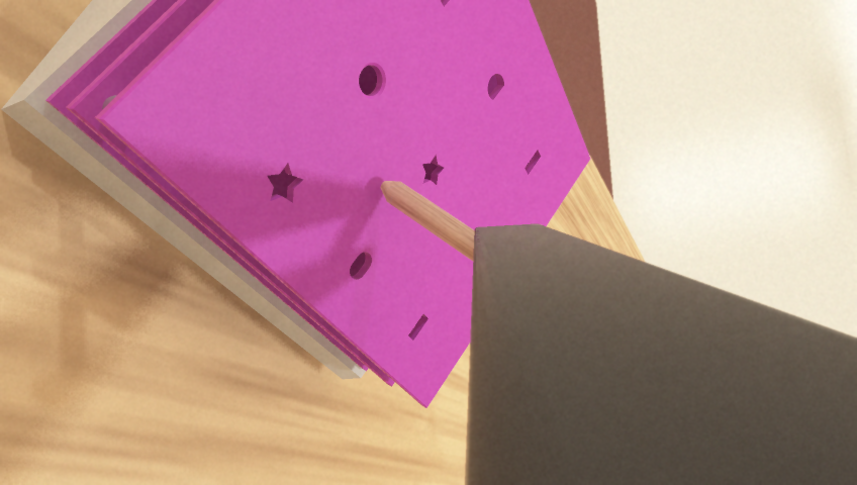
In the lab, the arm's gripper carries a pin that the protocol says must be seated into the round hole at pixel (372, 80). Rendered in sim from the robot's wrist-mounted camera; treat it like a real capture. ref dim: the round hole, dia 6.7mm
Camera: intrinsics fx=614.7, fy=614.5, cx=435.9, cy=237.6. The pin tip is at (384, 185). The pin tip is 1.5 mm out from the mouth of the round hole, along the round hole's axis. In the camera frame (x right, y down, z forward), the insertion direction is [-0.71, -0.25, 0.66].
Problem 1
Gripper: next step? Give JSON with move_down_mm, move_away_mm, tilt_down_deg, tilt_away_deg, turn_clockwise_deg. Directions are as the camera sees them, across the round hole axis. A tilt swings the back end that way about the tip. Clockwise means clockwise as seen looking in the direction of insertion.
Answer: {"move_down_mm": -22.1, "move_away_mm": -7.9, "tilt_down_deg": -17, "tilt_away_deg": -13, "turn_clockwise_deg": 0}

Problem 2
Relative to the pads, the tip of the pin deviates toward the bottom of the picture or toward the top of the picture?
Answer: Up
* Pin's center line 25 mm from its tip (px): (467, 241)
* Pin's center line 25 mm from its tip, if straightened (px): (463, 208)
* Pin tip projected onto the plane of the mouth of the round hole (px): (380, 183)
